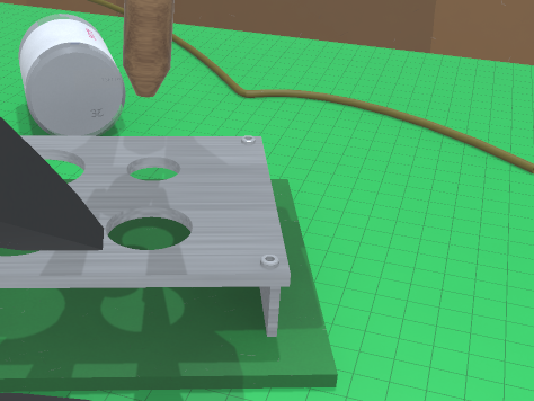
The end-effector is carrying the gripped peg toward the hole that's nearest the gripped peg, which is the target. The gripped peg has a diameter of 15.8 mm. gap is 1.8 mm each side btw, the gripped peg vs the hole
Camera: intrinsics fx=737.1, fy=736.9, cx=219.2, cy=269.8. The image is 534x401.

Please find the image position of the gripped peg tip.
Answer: [145, 94]
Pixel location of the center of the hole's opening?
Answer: [153, 168]
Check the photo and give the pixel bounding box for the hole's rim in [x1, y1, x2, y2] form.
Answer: [126, 157, 180, 180]
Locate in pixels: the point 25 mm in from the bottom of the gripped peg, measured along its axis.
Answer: [148, 17]
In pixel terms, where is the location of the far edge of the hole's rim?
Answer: [153, 157]
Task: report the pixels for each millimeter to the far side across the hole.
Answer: 1.2
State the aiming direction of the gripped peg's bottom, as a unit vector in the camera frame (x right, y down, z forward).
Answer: [-0.09, 0.87, 0.48]
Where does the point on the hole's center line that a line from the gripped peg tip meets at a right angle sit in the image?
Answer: [151, 92]
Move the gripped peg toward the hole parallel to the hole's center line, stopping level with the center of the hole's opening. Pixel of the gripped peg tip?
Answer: [148, 170]
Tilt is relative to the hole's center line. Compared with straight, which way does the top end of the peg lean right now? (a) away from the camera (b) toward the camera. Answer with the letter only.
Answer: a
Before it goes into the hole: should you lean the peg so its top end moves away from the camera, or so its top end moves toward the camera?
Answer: toward
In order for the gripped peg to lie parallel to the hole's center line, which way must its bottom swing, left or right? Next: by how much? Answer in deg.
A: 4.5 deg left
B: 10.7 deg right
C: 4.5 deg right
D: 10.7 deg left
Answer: C
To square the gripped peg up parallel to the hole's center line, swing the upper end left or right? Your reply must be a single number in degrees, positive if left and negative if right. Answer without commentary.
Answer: 4.5
